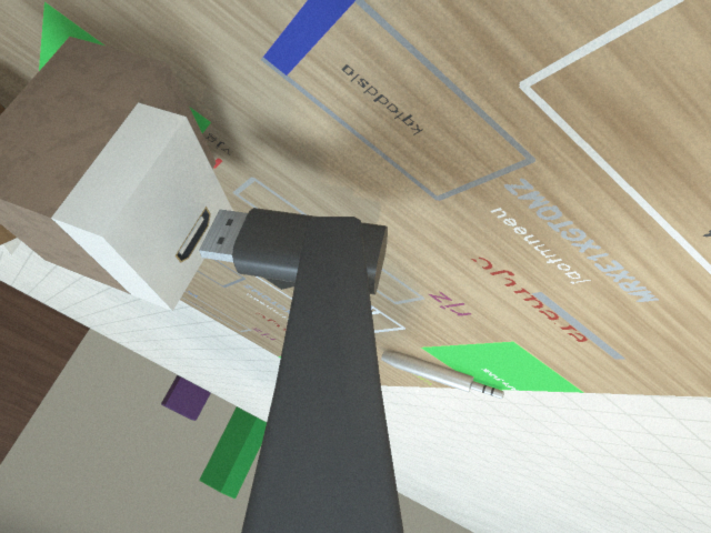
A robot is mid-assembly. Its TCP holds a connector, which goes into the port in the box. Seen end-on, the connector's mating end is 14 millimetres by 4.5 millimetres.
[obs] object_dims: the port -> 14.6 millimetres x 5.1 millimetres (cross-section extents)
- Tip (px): [210, 235]
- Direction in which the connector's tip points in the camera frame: [-0.98, -0.15, 0.15]
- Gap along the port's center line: 5.4 mm
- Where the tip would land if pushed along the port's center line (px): [192, 228]
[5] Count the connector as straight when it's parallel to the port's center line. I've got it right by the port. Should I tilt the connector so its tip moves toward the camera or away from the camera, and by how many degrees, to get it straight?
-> Tip away from the camera, 5°
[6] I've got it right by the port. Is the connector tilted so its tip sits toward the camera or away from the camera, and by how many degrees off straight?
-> Tip toward the camera, 5°
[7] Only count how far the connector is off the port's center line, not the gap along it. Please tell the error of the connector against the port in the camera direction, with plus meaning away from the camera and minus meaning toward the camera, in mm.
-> -2.3 mm
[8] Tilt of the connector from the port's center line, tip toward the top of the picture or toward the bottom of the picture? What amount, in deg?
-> Down, 11°
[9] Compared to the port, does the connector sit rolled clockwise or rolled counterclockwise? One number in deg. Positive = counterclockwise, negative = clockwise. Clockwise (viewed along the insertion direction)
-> -12
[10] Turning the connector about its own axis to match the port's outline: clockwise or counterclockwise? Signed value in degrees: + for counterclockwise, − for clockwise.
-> +12
